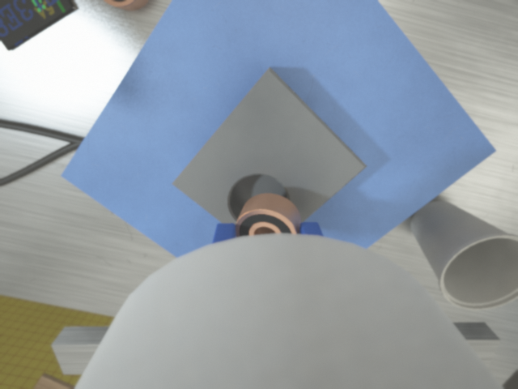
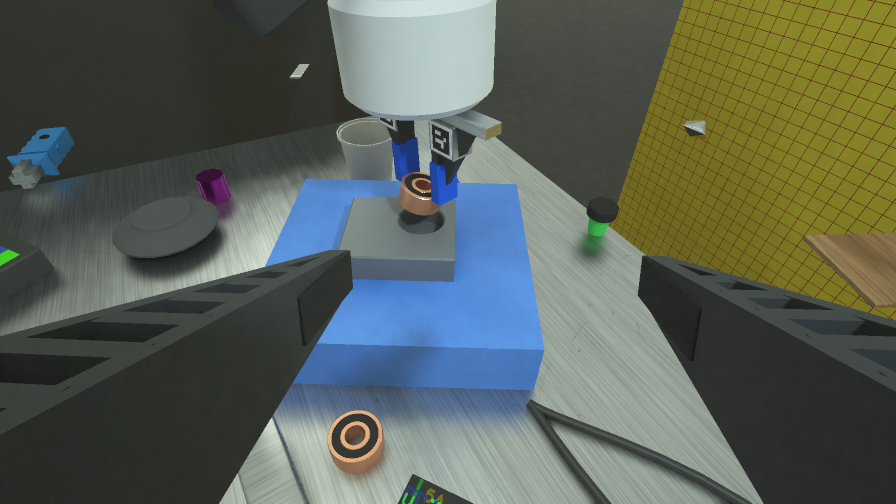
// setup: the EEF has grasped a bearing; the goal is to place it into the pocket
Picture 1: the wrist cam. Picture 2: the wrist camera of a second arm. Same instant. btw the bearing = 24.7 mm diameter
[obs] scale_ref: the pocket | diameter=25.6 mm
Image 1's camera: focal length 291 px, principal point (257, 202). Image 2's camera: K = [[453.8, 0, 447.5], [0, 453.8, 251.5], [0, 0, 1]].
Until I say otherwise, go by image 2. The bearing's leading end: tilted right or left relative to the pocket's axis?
Left

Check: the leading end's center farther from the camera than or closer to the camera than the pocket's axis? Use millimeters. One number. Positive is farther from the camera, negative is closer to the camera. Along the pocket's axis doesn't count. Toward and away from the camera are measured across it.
6.2

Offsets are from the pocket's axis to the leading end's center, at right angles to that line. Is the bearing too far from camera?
Yes

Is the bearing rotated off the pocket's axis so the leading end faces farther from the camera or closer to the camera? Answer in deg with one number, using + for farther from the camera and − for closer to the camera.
3

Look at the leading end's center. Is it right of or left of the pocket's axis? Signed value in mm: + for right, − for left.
-1.0
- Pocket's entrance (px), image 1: (258, 203)
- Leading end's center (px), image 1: (271, 218)
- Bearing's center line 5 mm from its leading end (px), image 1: (268, 226)
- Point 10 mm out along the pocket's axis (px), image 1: (257, 213)
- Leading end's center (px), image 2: (419, 200)
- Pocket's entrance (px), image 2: (421, 219)
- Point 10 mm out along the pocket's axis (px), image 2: (421, 204)
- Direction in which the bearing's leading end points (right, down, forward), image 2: [-0.25, 0.70, 0.67]
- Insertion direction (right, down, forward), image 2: [-0.02, 0.75, 0.67]
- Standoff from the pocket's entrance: 8.3 mm
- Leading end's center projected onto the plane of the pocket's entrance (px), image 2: (419, 212)
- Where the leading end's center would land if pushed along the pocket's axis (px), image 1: (271, 209)

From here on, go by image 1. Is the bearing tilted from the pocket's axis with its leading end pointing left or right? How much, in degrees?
Right, 10°

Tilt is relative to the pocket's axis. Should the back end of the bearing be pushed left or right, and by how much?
Right, 10°
